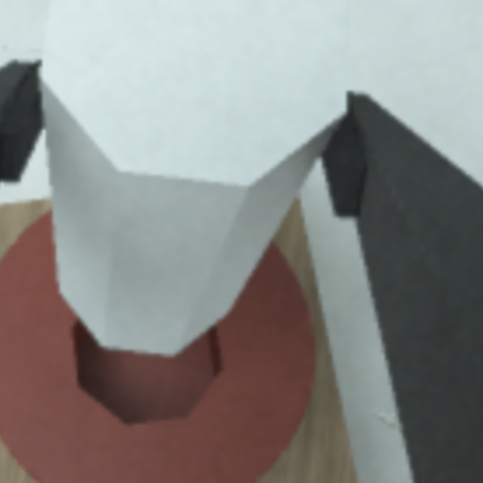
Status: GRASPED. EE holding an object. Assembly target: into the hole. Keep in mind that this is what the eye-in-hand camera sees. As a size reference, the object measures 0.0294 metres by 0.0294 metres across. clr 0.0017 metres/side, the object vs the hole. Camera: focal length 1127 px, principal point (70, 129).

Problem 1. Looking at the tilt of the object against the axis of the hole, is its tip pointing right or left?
Left

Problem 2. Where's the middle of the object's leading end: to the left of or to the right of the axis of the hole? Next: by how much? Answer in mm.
Left, 0.2 mm

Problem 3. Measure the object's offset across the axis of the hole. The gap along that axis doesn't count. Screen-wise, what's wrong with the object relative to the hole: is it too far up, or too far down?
It's too far up on the screen.

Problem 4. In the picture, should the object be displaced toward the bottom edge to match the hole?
Yes

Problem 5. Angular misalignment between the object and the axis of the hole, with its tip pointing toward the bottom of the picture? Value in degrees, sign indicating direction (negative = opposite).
-1

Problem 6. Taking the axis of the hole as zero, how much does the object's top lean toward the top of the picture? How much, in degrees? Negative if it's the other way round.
-1
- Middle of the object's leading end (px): (147, 267)
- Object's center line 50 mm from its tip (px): (166, 178)
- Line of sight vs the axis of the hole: 11°
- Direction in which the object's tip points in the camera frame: [0.01, 0.35, 0.93]
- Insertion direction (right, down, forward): [0.06, 0.37, 0.93]

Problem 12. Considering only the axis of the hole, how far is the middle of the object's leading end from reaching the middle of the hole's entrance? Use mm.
Hard to tell from nearly end-on: probably 39 to 66 mm. A side view would help.
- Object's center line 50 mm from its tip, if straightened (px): (149, 172)
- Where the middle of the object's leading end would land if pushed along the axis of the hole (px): (145, 338)
